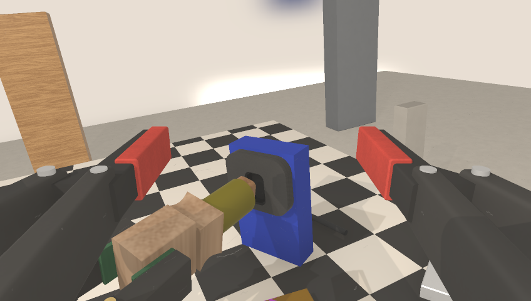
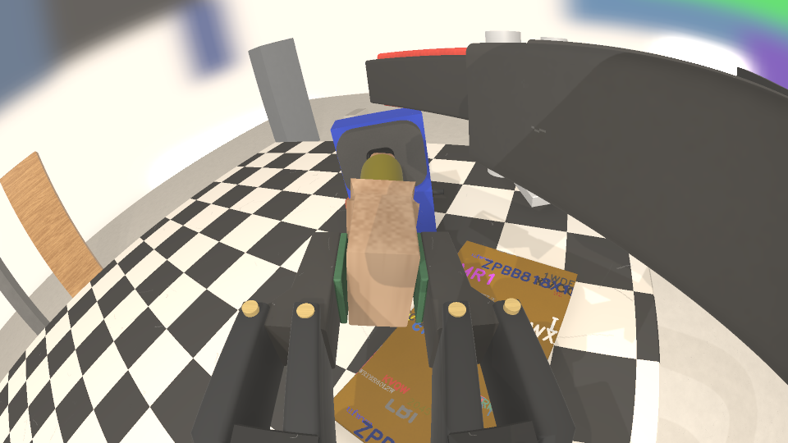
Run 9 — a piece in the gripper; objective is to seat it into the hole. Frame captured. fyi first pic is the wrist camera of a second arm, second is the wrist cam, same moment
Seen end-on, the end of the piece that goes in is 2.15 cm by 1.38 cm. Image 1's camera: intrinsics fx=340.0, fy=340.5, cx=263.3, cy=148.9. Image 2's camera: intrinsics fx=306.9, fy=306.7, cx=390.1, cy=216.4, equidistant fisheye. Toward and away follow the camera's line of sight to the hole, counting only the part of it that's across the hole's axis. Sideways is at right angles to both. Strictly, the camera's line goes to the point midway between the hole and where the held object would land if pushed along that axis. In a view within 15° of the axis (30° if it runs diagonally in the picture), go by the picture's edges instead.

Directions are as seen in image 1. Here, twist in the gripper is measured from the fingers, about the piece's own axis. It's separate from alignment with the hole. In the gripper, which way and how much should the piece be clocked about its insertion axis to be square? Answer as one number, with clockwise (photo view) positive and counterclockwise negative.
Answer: -3°
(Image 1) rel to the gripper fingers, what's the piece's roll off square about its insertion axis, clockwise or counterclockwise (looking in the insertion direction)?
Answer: clockwise
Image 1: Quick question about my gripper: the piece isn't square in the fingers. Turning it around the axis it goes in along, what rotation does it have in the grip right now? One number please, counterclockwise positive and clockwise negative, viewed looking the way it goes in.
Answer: -3°
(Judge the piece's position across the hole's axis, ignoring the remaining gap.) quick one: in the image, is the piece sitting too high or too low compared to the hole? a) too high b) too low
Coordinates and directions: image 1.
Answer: a
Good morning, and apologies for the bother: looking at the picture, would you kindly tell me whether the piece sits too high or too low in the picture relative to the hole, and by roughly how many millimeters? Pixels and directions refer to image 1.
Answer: Too high, by 1.7 mm
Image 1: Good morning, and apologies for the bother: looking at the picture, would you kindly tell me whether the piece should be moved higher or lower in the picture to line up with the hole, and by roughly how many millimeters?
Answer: Lower, by 1.7 mm
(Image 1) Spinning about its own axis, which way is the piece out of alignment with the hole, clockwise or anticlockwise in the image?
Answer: It's out clockwise.
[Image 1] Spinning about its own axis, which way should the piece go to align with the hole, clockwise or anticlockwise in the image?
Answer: It should go anticlockwise.
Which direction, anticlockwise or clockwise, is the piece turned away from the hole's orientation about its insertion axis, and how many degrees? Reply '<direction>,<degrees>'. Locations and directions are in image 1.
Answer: clockwise,14
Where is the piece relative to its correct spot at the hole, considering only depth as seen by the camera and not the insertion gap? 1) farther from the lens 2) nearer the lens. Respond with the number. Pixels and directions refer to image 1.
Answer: 2
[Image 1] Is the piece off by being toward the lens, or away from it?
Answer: Toward the lens, 1.5 mm.
